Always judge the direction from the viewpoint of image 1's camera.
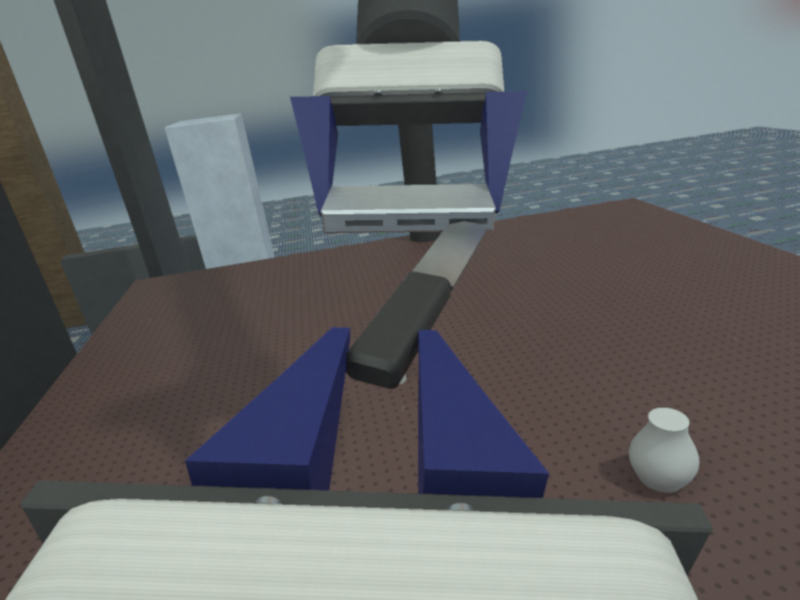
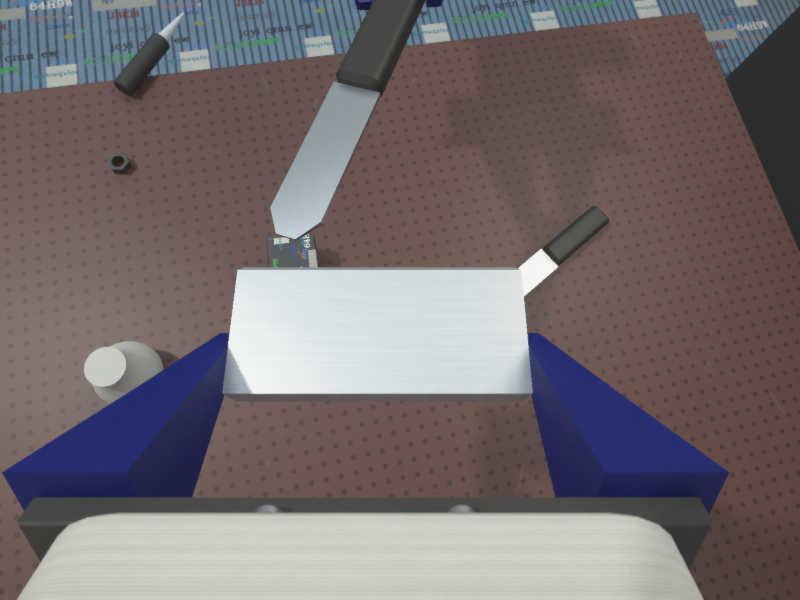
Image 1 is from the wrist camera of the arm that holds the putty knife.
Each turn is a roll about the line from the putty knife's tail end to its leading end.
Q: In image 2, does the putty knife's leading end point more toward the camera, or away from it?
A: toward

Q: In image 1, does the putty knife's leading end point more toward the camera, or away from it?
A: away
